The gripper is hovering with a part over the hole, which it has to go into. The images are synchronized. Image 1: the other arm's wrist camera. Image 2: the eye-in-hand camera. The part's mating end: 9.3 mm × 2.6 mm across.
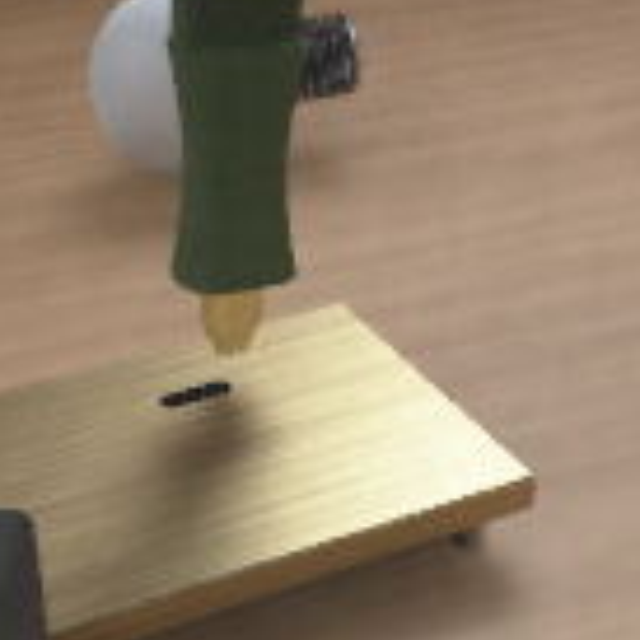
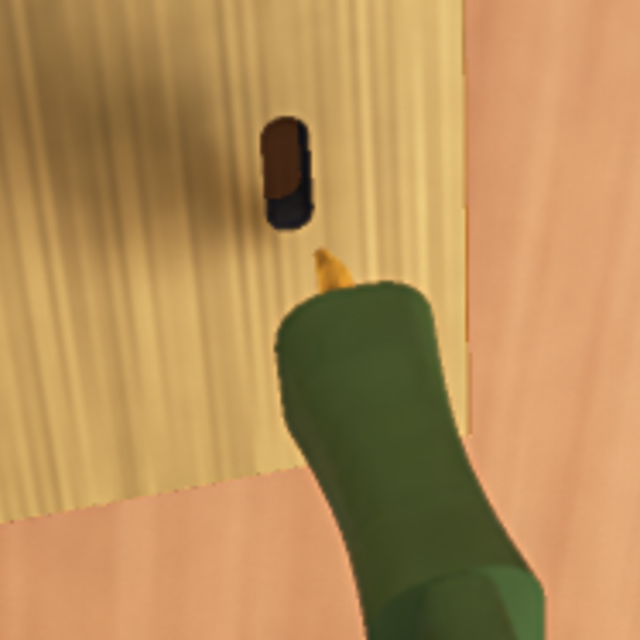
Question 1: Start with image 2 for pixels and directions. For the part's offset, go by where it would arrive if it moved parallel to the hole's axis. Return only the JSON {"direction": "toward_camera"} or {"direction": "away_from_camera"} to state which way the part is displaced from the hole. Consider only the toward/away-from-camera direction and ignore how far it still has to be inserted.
{"direction": "away_from_camera"}
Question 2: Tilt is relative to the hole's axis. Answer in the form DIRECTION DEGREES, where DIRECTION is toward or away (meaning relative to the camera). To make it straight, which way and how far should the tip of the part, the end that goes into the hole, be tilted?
away 5
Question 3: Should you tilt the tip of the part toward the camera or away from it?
away
